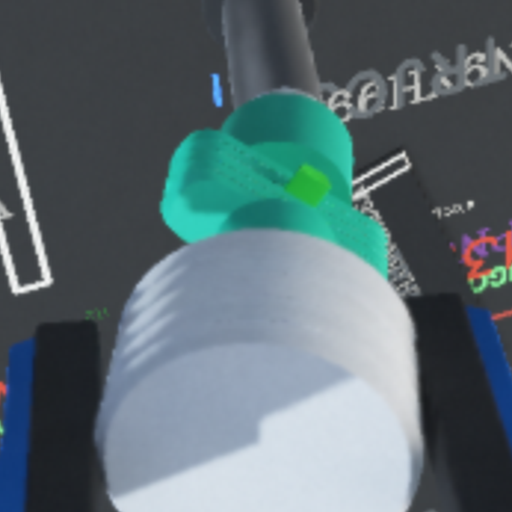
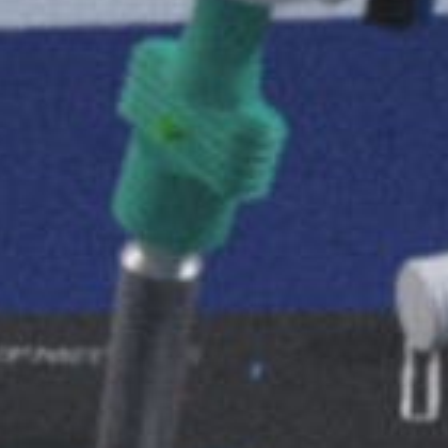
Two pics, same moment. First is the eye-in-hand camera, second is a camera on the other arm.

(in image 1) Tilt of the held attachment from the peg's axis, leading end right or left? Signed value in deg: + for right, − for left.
7
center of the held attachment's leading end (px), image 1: [284, 153]
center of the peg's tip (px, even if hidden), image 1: [284, 136]
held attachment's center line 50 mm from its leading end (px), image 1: [264, 372]
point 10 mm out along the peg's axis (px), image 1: [290, 170]
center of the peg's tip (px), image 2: [163, 247]
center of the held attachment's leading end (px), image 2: [169, 221]
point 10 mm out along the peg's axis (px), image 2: [170, 194]
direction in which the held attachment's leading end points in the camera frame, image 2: [-0.26, 0.82, 0.51]
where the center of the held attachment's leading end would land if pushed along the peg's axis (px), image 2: [165, 248]
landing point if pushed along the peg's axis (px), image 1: [281, 136]
